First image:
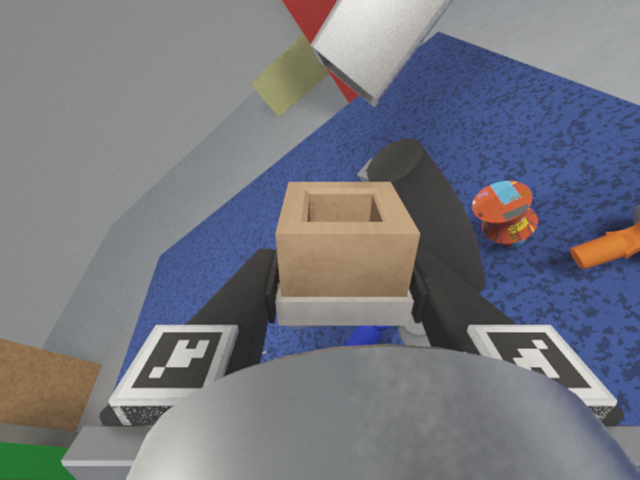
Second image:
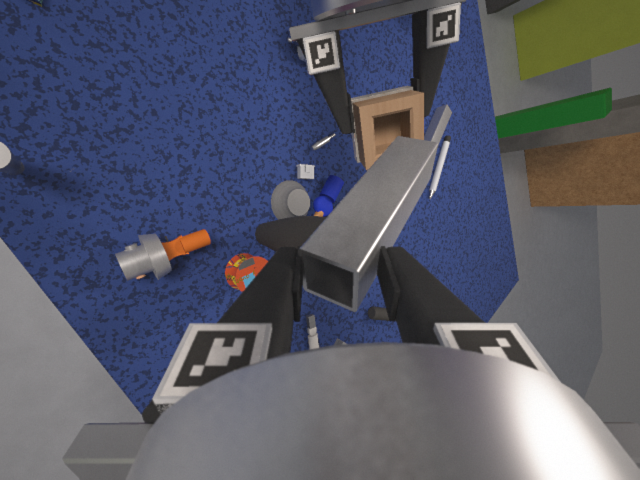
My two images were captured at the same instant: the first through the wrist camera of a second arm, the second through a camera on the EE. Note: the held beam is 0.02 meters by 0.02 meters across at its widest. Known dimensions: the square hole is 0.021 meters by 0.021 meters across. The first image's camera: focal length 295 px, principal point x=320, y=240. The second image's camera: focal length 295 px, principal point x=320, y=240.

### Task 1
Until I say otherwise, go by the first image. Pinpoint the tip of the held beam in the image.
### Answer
x=346, y=79
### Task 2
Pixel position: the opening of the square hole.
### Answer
x=343, y=203
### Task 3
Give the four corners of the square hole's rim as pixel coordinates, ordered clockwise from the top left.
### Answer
x=309, y=190, x=372, y=190, x=384, y=219, x=306, y=219
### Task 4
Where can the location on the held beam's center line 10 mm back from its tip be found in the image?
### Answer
x=371, y=42
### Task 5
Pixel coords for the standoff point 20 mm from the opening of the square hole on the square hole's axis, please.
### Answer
x=346, y=134
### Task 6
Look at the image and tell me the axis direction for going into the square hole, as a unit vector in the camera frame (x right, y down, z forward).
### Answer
[0.00, 0.85, 0.52]
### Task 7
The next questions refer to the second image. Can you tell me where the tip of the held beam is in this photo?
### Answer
x=413, y=158
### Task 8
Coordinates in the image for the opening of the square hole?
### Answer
x=393, y=133
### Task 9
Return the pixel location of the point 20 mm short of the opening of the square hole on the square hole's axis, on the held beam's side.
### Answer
x=404, y=141
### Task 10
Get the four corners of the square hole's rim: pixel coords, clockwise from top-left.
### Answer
x=373, y=118, x=410, y=110, x=411, y=147, x=377, y=155
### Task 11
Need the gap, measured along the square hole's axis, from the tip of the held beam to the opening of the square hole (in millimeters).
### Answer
32
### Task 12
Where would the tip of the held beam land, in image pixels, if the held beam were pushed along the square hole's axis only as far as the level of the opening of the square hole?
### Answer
x=394, y=143
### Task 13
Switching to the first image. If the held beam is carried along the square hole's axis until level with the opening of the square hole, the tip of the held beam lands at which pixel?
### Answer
x=341, y=196
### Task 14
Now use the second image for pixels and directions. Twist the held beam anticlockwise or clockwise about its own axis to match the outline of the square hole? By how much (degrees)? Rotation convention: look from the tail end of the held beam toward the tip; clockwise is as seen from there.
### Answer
11° anticlockwise
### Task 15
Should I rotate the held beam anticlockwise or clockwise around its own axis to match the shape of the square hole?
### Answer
anticlockwise
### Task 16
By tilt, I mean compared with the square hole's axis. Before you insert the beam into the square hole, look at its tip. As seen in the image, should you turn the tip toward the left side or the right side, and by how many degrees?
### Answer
The left side, 34 degrees
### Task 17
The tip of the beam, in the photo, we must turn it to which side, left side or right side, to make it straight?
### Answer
left
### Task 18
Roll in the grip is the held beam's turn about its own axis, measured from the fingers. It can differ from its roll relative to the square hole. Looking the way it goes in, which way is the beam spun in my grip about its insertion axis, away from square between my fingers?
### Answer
Counterclockwise
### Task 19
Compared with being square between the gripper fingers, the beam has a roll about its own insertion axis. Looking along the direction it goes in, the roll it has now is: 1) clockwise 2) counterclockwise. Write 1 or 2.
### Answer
2
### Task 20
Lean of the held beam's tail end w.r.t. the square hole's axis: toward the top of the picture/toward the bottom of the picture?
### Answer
down
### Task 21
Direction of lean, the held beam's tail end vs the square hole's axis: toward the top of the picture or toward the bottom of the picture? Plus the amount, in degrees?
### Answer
11° down
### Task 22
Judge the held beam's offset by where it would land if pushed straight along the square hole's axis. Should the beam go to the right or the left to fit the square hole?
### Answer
It should go to the left.
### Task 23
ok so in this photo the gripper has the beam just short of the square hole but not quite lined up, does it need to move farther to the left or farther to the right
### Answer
farther to the left
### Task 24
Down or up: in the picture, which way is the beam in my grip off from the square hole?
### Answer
down
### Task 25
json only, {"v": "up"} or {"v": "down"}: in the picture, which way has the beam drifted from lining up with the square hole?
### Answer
{"v": "down"}
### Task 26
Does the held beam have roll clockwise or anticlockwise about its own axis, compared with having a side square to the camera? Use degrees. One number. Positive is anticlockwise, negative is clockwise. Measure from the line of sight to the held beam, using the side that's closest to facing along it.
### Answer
23
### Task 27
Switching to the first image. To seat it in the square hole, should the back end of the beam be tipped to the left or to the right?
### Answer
left
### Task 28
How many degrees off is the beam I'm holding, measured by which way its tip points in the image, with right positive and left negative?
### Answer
-35°
